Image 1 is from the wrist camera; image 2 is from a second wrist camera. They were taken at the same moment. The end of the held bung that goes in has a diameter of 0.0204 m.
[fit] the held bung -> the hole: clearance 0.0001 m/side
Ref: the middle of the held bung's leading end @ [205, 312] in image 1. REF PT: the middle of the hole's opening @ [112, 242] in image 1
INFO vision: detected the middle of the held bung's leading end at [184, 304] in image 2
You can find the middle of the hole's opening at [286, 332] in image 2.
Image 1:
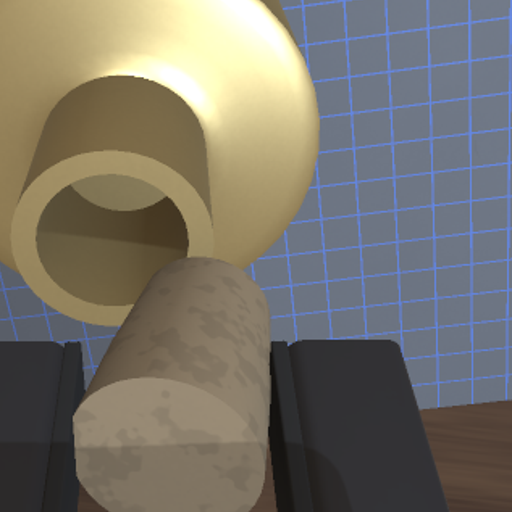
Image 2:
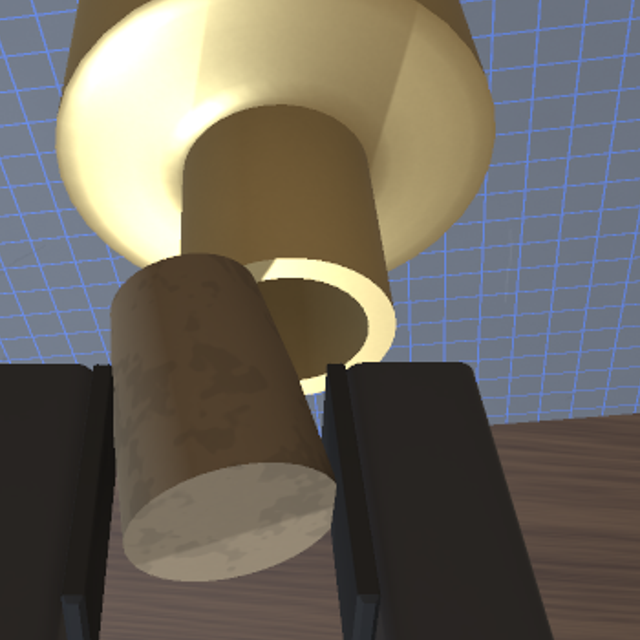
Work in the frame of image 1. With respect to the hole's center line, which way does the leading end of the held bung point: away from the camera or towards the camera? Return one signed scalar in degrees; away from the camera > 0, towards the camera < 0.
0

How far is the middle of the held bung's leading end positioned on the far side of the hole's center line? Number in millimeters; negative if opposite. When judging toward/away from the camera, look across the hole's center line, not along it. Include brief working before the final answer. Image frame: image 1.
Image 1: leading end at [205, 312], hole at [112, 242]
Image 2: leading end at [184, 304], hole at [286, 332]
Let g be the gap along the axis, d the offset away from image 1's camera, and s the offset to the right in image 1
s ≈ 12.8 mm
In image 1 it looks 8.0 mm out along the axis: 0.51 g + 0.85 d - 0.09 s = 8.0
In image 2 it looks -3.8 mm out along the axis: 0.79 g - 0.61 d - 0.07 s = -3.8
Solving: g = 3.2 mm, d = 8.9 mm
Answer: +8.9

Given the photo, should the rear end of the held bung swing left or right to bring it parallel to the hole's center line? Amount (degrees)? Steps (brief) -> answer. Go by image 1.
Leading end at [205, 312]
20 mm back along its center line: [177, 411]
If it were straight, that would be at [211, 415]
The difference has a component of 33.6 px left
At about 8.71 px/mm, that's 33.6 / 8.71 = 3.9 mm
Its rear end leans asin(3.9 / 20) = 11° that way, so its leading end points right
Answer: right, 11°

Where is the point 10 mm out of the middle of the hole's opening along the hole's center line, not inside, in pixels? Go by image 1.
[107, 283]

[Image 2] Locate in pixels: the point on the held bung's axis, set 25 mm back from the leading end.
[228, 500]

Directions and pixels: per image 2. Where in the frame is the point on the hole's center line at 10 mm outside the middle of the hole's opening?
[291, 400]

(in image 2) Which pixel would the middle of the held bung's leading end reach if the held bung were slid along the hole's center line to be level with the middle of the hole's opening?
[185, 284]

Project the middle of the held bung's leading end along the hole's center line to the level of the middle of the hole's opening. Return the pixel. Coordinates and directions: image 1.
[204, 299]

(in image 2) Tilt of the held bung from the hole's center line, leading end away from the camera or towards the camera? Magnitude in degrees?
towards, 1°

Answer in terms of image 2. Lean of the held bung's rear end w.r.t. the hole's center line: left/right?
right

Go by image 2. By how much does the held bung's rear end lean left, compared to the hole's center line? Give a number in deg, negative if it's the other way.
-11

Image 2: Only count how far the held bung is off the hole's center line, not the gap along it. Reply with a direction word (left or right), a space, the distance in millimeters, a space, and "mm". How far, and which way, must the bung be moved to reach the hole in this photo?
right 12.3 mm
